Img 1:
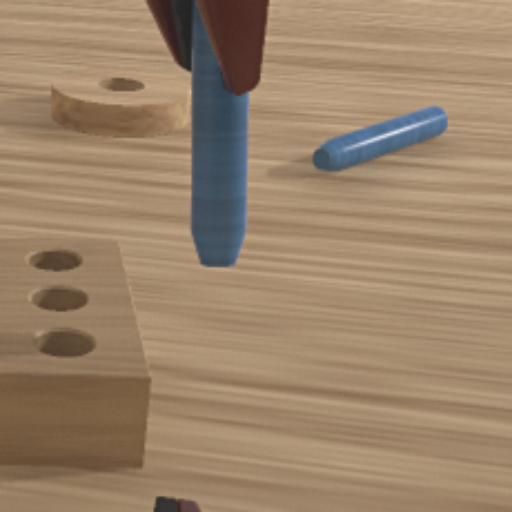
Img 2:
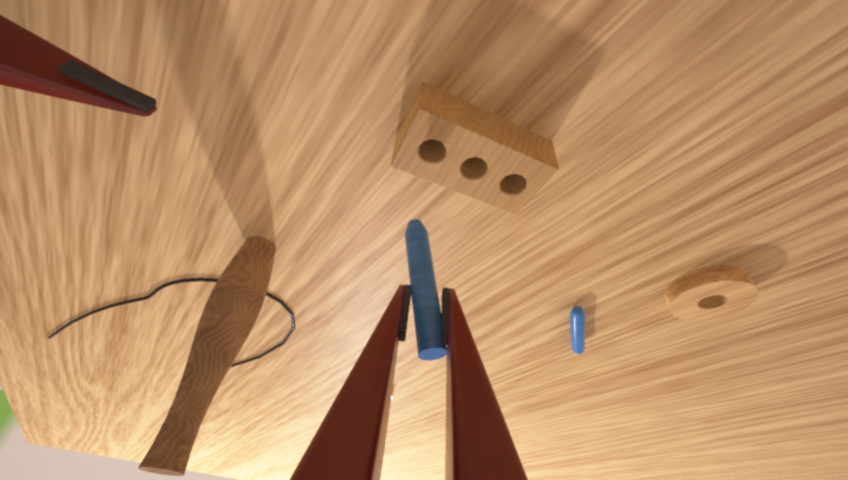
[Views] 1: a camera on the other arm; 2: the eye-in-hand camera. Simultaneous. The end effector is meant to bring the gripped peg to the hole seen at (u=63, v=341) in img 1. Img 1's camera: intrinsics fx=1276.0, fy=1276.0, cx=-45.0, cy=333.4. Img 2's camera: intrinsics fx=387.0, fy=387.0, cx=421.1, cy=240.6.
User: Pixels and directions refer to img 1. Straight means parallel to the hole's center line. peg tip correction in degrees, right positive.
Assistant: -5

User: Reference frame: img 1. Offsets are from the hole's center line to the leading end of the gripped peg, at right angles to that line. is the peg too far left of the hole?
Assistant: no

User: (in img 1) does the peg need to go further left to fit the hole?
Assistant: yes

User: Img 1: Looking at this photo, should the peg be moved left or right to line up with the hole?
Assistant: It should be moved left.

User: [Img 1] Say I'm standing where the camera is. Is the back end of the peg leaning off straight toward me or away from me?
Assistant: Away

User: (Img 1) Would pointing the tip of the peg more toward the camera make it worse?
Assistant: Yes

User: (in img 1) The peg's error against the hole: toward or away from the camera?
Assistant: Away
